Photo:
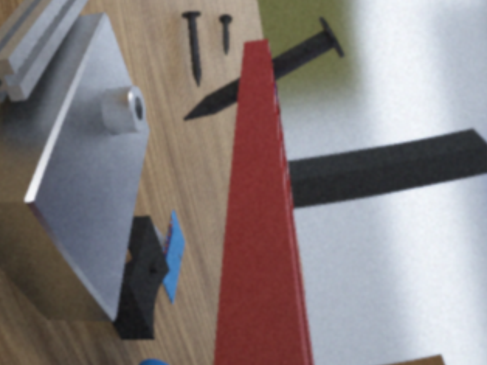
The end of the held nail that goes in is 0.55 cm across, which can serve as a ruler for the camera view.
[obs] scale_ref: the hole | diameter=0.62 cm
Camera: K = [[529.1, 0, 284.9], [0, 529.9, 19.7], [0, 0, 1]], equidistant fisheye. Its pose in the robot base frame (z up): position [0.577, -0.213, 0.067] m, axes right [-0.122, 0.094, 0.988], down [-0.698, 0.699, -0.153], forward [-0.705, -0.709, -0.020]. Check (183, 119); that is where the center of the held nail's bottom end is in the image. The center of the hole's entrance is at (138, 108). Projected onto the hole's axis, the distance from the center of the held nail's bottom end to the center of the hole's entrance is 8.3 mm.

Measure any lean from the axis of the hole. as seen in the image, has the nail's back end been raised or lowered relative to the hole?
it's been raised.

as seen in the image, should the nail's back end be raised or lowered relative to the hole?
it should be lowered.

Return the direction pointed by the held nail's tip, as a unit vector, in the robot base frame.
[-0.22, 0.27, -0.94]

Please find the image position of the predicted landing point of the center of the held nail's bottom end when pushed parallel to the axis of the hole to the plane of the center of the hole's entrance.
(154, 123)

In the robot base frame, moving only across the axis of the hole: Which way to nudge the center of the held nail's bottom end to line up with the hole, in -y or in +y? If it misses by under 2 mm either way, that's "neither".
+y

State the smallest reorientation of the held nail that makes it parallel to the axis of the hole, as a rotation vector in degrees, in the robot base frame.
[-16, -13, 0]

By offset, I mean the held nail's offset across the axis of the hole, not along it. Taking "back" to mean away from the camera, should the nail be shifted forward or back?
forward

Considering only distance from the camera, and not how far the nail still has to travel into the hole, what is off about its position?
It is too far from the camera

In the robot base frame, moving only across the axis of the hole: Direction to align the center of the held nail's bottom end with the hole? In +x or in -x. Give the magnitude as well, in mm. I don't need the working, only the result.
11.6 mm +x

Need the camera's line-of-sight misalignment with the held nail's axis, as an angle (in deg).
76

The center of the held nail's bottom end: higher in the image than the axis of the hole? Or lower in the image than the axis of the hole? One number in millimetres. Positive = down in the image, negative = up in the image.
4.3

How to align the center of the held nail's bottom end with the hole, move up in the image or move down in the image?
Up
